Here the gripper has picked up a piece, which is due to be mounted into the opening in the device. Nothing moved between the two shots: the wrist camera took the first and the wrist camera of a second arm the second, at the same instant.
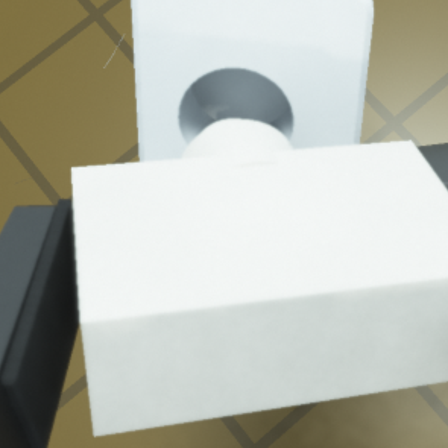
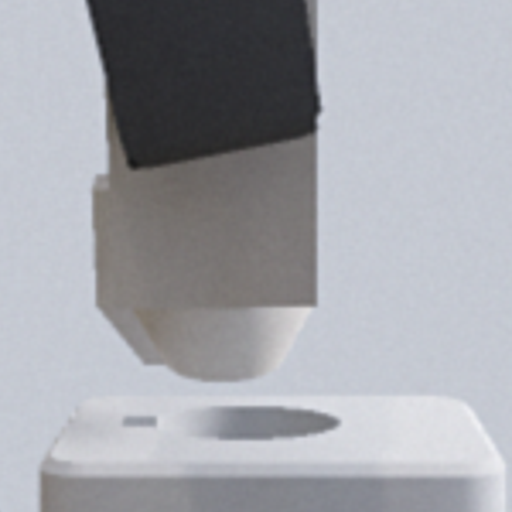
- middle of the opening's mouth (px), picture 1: (235, 120)
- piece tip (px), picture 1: (229, 152)
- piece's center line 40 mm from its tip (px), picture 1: (298, 342)
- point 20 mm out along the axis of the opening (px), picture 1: (222, 193)
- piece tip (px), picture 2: (223, 357)
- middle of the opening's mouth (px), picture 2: (246, 422)
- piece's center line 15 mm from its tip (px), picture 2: (220, 199)
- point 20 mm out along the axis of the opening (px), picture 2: (246, 199)
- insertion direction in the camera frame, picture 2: [0.00, 1.00, 0.08]
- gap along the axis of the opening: 0.58 cm
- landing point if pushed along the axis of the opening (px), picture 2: (223, 421)
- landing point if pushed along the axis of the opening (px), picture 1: (233, 133)

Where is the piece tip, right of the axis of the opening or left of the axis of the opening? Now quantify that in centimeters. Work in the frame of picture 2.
left, 0.21 cm

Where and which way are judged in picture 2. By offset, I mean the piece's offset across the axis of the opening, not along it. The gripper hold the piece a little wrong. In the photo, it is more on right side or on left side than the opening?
Left side

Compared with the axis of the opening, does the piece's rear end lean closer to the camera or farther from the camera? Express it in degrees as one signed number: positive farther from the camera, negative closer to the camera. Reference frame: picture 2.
-16

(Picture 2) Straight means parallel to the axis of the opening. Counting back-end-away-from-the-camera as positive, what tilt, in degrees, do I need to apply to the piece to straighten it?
16 degrees
